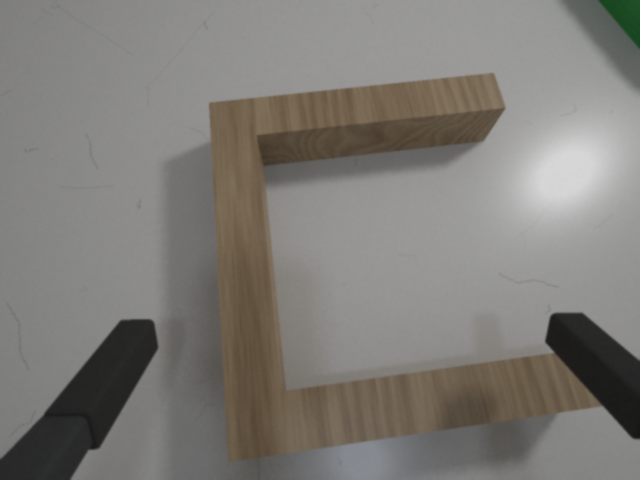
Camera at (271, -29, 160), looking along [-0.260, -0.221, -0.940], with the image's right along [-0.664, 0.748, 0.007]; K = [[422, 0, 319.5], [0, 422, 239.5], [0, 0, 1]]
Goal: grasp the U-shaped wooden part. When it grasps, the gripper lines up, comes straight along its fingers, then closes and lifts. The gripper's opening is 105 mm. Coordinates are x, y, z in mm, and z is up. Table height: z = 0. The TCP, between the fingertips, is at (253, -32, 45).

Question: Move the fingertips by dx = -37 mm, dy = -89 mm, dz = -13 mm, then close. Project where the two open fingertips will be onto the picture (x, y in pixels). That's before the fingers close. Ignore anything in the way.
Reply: (85, 95) and (372, 93)

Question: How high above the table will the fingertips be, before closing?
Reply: 33 mm

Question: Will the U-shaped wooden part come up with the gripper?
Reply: No

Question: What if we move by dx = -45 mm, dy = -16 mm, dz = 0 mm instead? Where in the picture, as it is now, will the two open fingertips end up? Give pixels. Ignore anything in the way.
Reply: (233, 186) and (576, 182)

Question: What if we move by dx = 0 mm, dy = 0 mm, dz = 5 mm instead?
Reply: (149, 331) and (556, 325)

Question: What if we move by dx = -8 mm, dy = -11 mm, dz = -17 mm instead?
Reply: (172, 298) and (503, 293)

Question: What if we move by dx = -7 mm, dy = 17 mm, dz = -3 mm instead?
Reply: (222, 360) and (608, 354)
